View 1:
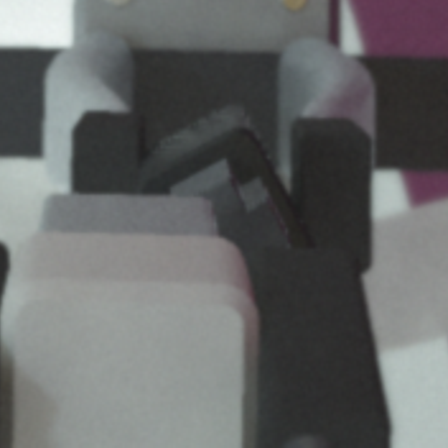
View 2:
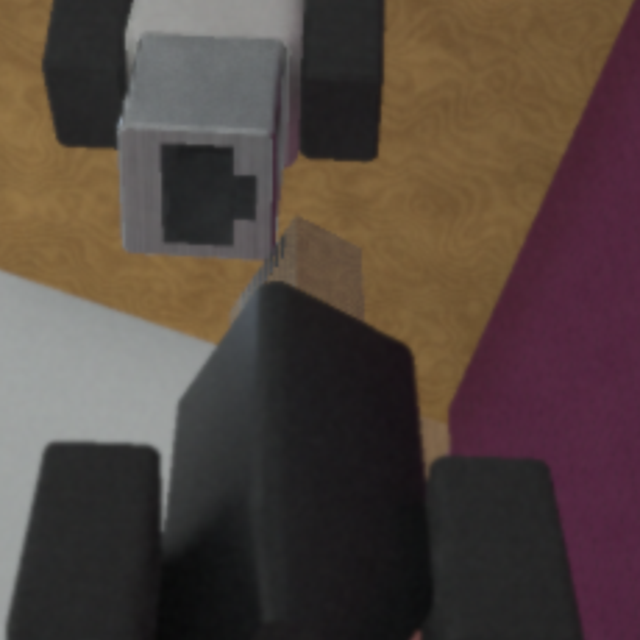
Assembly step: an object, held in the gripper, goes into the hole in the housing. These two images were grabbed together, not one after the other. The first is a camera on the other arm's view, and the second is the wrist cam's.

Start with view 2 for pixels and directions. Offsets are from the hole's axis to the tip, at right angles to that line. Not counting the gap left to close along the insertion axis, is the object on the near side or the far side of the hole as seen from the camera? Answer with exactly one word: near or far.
near

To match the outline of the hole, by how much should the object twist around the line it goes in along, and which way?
Anticlockwise, 29°.

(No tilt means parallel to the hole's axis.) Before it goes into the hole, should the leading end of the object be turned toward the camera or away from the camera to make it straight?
toward

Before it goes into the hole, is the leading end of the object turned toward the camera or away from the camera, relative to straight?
away

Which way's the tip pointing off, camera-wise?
Away from the camera.

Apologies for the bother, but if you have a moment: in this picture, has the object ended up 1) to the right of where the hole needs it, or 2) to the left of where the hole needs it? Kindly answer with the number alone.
1

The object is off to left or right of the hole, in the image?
Right

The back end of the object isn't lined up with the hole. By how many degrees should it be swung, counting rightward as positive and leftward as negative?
-2°

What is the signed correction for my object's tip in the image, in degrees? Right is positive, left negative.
2°
